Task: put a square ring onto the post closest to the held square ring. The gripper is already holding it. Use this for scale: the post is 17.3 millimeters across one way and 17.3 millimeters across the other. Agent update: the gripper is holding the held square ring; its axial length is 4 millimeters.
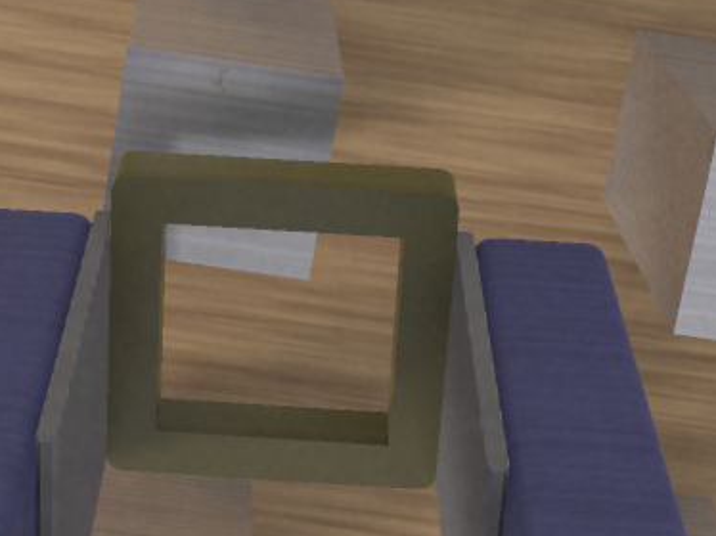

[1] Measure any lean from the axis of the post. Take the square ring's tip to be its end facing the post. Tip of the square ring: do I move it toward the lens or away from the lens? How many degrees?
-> Away from the lens, 6°

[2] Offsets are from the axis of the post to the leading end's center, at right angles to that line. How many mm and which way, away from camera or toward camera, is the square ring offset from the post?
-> 10 mm away from the camera.

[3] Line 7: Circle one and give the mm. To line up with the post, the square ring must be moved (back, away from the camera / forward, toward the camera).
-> Forward, toward the camera, 10 mm

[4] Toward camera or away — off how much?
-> 10 mm away from the camera.

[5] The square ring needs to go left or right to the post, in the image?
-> Left

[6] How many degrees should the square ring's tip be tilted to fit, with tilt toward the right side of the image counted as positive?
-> -3°

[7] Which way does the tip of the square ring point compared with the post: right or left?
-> Right

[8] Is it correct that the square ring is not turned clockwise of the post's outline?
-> Yes
